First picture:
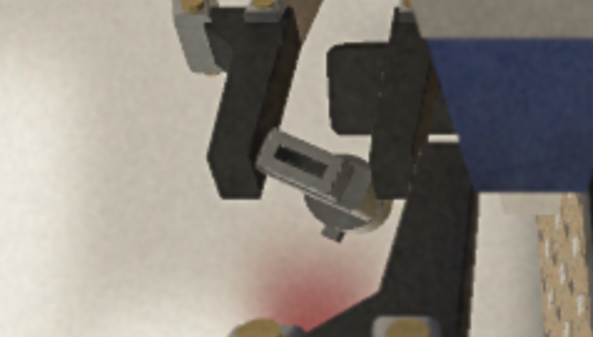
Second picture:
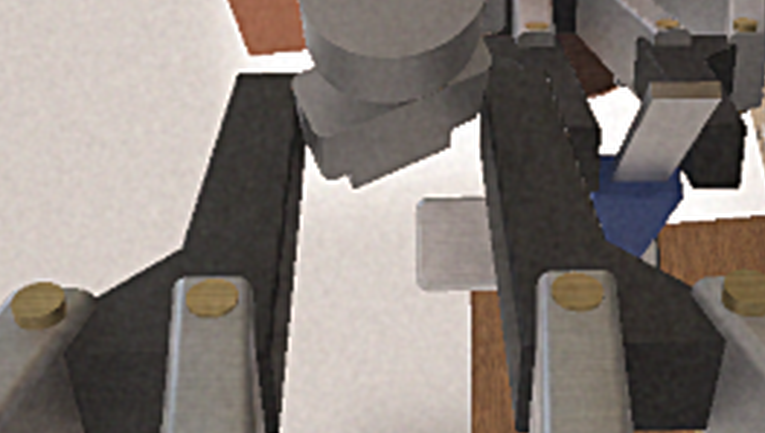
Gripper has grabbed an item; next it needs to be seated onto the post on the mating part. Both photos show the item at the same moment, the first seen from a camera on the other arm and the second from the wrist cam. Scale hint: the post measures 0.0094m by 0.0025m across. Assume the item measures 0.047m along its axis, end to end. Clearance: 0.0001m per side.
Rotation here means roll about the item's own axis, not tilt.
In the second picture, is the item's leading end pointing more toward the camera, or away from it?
away
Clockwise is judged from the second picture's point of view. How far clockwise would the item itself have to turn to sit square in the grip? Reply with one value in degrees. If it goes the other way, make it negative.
24
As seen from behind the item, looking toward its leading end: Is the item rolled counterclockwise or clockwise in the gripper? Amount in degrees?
counterclockwise, 24°
